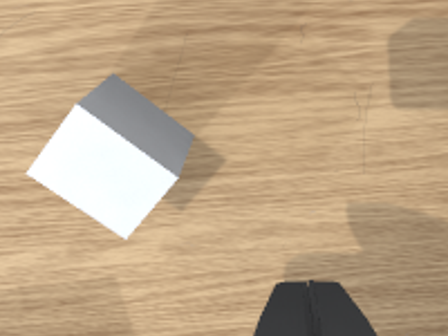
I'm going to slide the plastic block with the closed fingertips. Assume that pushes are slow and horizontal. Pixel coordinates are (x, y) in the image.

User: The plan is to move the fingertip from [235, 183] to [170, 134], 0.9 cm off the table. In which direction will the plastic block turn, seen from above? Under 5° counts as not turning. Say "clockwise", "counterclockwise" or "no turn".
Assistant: counterclockwise

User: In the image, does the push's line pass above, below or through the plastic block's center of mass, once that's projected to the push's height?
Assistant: Above it

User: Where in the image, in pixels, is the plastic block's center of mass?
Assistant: [119, 152]

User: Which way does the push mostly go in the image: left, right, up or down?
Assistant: left
